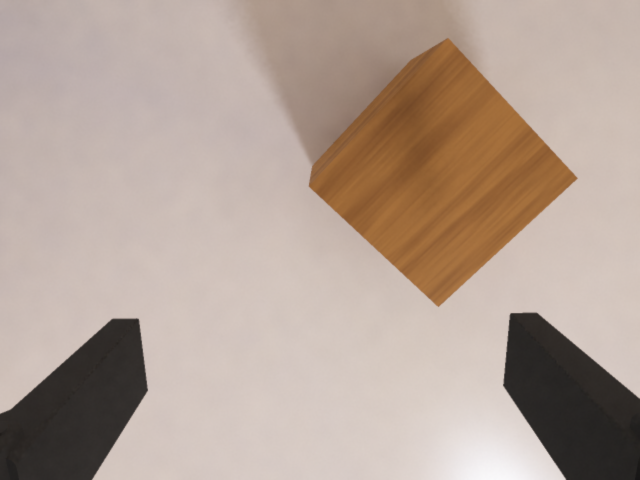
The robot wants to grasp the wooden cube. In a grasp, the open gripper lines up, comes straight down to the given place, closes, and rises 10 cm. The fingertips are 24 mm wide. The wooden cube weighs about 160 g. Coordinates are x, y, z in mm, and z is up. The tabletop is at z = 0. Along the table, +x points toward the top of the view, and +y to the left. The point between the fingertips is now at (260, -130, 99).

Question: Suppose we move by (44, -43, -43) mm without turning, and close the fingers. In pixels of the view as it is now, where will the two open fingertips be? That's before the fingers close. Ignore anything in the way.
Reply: (295, 182) and (593, 177)

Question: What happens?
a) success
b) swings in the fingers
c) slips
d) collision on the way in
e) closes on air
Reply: a

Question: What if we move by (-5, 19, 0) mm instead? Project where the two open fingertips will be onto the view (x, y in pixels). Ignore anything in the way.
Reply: (80, 370) and (439, 365)

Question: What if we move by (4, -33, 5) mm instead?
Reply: (252, 351) and (632, 346)

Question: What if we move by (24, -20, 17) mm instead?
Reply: (189, 302) and (624, 296)

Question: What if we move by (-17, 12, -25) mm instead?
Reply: (140, 365) and (440, 361)

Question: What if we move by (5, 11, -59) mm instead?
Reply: (168, 273) and (426, 269)
